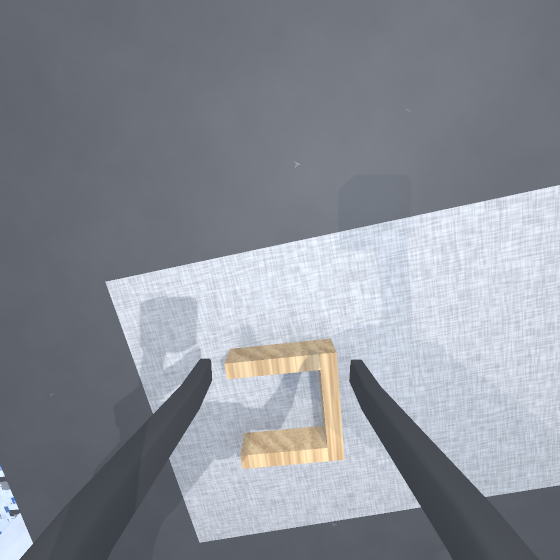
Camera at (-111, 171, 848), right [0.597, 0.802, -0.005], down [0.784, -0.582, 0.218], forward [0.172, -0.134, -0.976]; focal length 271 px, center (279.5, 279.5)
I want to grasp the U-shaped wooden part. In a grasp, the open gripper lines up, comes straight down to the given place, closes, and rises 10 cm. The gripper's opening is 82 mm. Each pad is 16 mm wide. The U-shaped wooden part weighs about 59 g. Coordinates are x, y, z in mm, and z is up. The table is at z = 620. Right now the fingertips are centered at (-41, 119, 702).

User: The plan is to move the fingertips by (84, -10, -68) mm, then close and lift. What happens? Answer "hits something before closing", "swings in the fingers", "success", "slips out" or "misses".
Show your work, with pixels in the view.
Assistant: Open fingertips: (281, 403) and (373, 403)
Their height above the table: 15 mm
Way in: clear.
The fingers overlap it by 12 mm from their tips.
Width at the pads: 15 mm
Once gripped, the pads press on it head-on.
Weight: about 59 g
Center of mass: (299, 402), 28 mm horizontally from the middle of where it's gripped
The pads can hold that.
Answer: success

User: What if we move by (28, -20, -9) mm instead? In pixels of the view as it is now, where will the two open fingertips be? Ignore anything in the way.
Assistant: (219, 411) and (344, 411)

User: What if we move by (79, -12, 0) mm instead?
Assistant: (275, 468) and (402, 469)

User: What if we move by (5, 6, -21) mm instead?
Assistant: (231, 353) and (353, 354)

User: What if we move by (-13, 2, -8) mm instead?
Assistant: (203, 346) and (337, 346)

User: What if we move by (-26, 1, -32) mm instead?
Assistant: (200, 316) and (319, 317)

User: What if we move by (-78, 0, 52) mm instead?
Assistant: (34, 290) and (264, 291)

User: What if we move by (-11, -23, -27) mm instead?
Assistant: (186, 355) and (304, 356)
